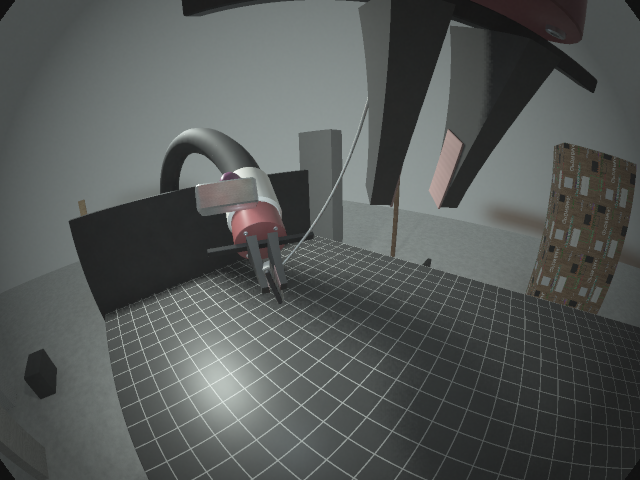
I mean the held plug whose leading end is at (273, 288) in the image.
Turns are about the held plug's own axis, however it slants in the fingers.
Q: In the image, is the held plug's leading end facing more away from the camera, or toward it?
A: toward
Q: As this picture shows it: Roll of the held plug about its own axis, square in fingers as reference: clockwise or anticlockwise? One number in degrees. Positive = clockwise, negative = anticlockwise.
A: -13
